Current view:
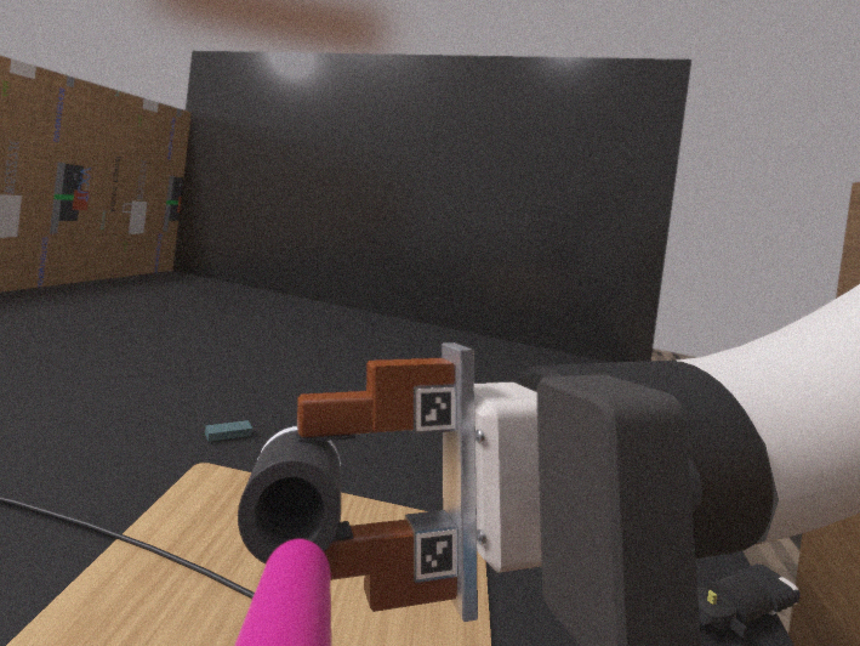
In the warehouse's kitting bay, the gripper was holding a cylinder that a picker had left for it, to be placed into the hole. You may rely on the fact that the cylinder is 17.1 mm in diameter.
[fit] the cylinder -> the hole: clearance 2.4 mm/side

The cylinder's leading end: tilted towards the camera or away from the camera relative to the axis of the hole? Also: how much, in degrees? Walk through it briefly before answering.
If it were straight, the cylinder would be seen about 29° from end-on
It's seen about 15° from end-on
Its tail end leans 29 - 15 = 14° towards the camera, so its leading end points away from the camera
Final answer: 14° away
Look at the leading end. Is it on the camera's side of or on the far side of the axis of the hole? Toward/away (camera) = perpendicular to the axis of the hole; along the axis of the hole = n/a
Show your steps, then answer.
Leading end at (296,577), hole at (289,513)
Gap along the axis ≈ 30.1 mm
Pushed straight in, it lands at (304,519)
Its miss has a component of 3.7 px away from the camera
Scale that way ≈ 3.43 px/mm
Offset = 3.7 / 3.43 = 1.1 mm
Final answer: Far side
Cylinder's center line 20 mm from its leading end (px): (291,606)
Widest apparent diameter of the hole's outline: 75 px
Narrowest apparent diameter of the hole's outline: 69 px
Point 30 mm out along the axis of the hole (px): (278,570)
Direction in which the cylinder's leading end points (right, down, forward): [-0.11, 0.37, 0.92]
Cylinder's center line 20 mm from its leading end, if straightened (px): (289,634)
